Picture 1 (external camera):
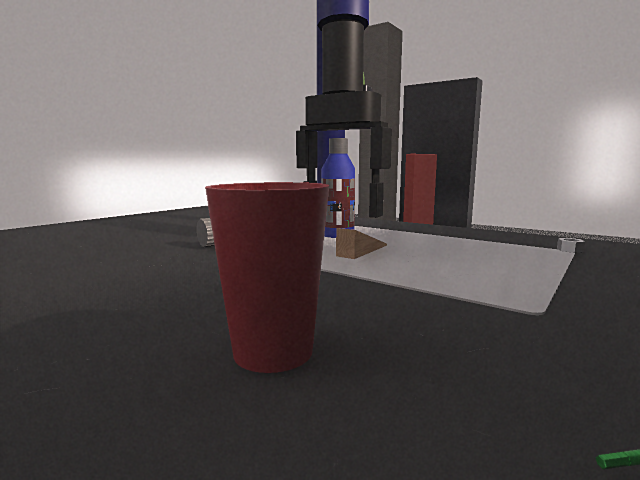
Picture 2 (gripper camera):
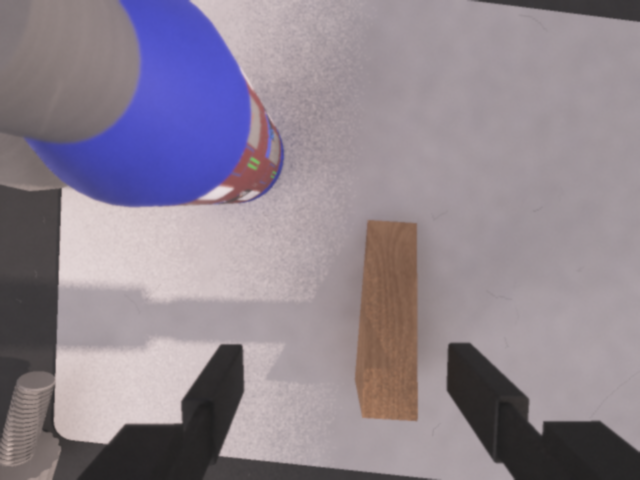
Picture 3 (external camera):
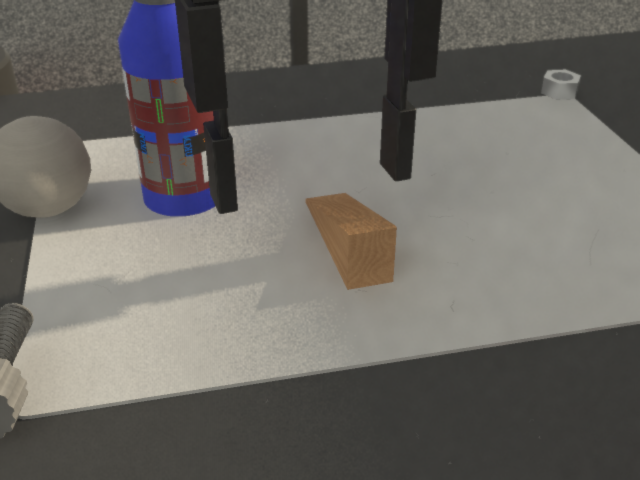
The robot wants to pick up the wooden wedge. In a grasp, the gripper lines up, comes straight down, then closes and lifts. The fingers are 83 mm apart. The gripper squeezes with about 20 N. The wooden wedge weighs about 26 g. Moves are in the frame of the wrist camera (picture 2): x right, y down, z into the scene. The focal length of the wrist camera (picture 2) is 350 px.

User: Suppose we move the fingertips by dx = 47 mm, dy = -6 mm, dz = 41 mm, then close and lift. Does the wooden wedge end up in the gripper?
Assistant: Yes.
